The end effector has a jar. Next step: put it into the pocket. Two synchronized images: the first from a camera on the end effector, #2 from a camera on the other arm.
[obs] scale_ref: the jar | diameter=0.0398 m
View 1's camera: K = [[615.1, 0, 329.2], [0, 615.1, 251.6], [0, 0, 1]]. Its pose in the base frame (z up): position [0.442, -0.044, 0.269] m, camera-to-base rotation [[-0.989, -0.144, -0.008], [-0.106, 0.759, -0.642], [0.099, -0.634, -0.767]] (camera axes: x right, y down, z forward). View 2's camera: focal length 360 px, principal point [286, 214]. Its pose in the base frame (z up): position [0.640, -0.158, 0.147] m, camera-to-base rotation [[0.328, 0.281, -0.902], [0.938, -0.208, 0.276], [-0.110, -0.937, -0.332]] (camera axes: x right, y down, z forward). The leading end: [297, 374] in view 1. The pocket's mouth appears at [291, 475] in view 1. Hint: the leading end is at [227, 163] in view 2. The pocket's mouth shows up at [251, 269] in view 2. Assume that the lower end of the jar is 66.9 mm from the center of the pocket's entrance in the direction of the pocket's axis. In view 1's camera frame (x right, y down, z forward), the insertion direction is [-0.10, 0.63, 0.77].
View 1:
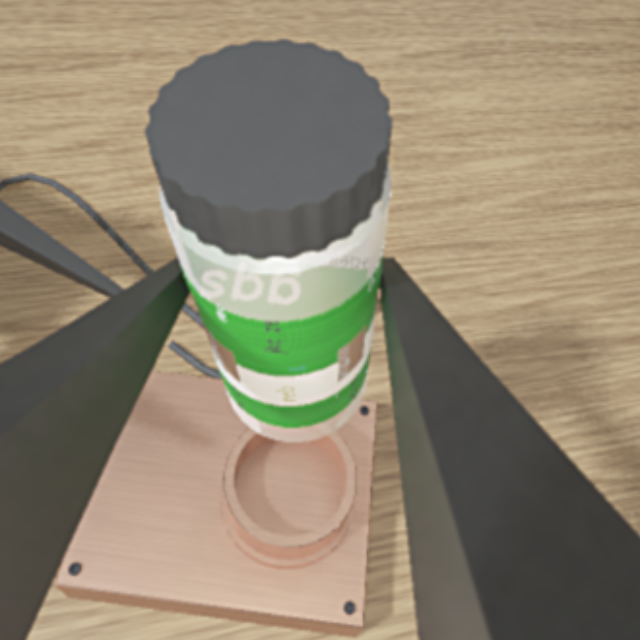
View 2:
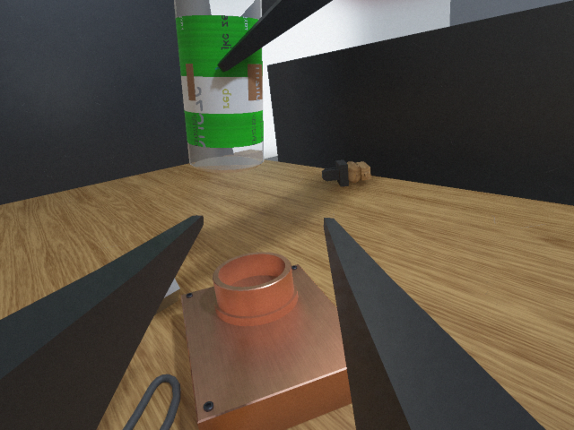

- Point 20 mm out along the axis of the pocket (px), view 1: [294, 454]
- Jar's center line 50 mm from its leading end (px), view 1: [287, 281]
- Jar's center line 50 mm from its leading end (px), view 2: [221, 64]
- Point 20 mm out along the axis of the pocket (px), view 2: [247, 239]
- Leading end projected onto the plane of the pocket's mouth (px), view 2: [245, 272]
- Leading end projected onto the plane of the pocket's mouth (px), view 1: [286, 462]

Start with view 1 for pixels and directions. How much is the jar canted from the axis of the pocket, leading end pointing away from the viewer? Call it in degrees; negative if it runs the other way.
5

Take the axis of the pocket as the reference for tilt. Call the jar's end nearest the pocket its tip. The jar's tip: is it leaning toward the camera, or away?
away

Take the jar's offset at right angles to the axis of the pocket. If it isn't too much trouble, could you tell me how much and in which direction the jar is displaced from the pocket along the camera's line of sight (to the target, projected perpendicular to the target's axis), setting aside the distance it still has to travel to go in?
4.6 mm away from the camera

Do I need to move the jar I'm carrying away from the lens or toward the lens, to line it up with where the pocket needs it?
I need to move it toward the lens.

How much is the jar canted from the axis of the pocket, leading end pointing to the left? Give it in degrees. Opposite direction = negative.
-5

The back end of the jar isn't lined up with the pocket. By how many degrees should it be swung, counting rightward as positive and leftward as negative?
+5°

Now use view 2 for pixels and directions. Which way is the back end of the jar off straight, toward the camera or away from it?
Toward the camera, by 4°.

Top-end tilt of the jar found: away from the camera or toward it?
The top end is tilted 4° toward the camera.
